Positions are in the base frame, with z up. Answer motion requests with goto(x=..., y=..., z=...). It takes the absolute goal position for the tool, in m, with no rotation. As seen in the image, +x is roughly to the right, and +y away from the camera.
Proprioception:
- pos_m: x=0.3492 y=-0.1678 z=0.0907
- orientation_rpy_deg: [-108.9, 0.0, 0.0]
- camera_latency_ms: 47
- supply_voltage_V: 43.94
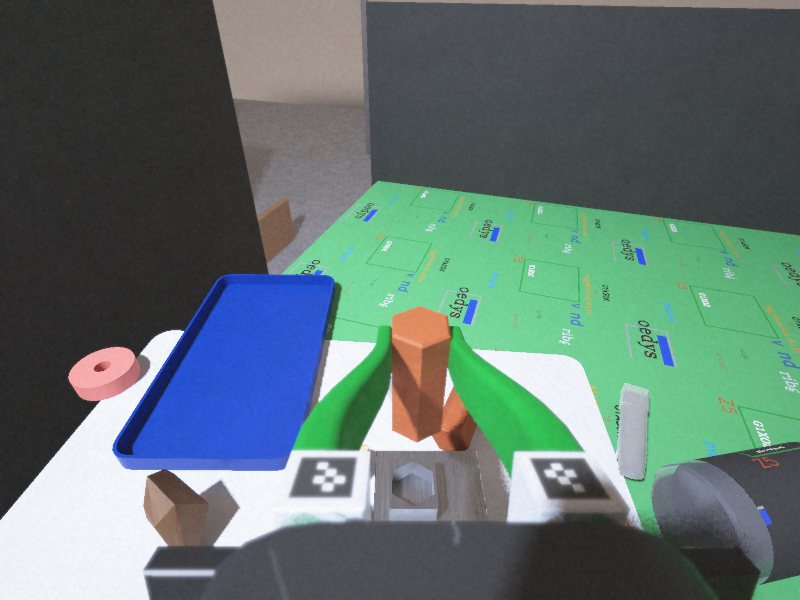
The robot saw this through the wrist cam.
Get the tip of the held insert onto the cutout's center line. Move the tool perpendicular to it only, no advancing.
goto(x=0.3491, y=-0.1678, z=0.0907)
